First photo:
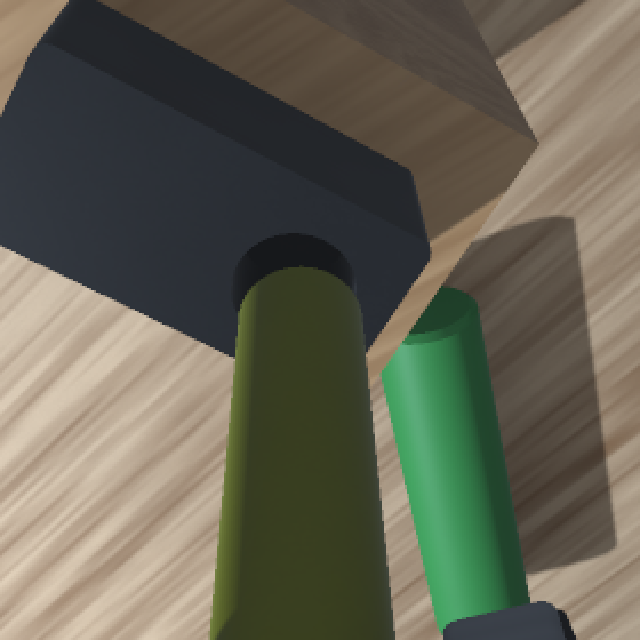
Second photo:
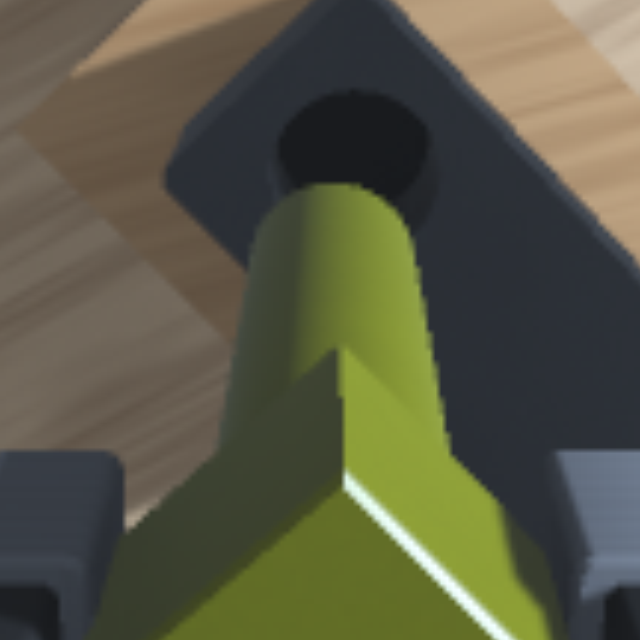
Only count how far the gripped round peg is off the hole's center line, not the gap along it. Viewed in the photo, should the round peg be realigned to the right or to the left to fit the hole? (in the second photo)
Right
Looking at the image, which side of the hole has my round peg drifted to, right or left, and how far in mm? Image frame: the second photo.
Left, 2.5 mm
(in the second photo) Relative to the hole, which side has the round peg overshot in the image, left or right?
Left
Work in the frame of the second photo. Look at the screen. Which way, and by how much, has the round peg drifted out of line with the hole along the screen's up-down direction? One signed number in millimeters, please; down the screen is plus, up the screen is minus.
+5.0 mm
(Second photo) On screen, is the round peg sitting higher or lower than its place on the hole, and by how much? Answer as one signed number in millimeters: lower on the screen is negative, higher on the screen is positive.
-5.0 mm
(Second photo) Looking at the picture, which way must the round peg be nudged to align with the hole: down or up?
Up
